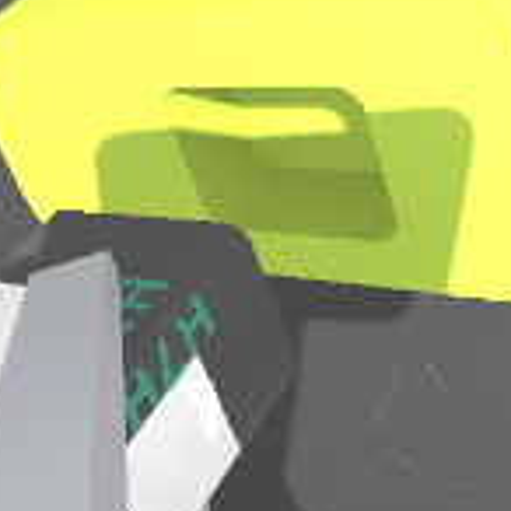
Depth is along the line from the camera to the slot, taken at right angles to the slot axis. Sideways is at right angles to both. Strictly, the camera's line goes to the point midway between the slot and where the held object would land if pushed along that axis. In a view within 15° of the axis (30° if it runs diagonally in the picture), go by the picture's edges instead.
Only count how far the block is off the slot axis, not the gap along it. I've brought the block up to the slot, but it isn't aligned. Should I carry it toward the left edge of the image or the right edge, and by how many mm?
The right edge, 1 mm
